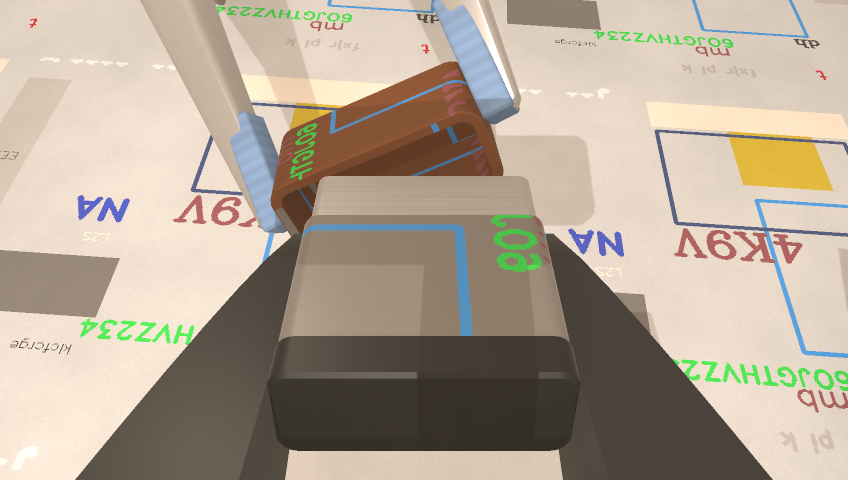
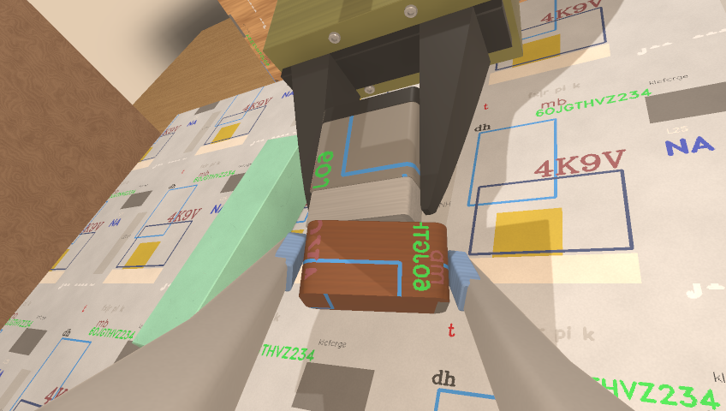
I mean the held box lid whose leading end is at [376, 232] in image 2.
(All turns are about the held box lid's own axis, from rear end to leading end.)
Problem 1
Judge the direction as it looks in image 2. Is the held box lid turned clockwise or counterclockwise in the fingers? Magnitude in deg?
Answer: 7 degrees counterclockwise

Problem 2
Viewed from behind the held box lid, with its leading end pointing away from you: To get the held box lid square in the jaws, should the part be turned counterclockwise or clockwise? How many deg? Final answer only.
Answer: 7 degrees clockwise

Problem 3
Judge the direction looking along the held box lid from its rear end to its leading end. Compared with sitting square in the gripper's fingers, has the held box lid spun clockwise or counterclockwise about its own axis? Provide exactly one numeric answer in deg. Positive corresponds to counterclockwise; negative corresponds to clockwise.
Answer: +7
